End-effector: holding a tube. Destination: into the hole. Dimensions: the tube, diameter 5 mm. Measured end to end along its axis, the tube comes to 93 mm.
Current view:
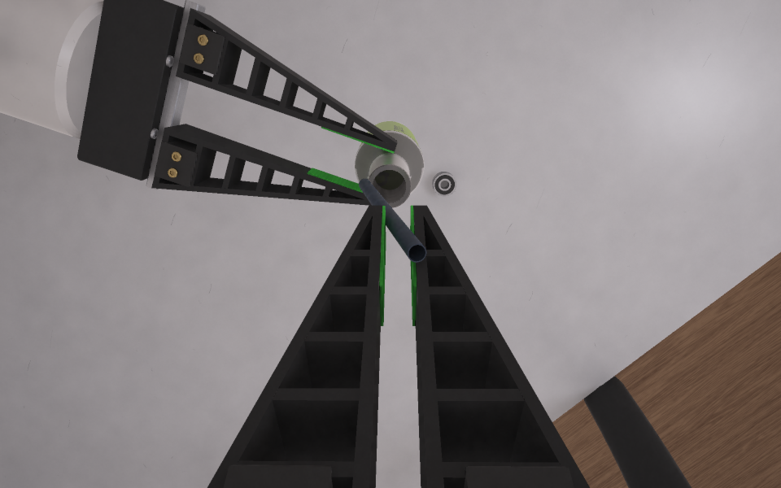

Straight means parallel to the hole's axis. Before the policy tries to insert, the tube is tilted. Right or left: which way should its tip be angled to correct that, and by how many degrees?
Right, 11 degrees

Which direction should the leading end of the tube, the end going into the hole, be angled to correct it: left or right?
right

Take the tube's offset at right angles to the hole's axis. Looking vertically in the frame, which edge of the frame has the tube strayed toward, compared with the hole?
The top edge

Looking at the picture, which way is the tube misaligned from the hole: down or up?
Up

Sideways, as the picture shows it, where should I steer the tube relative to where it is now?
Further right

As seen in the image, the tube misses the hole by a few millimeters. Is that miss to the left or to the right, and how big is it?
To the left, 10.4 mm
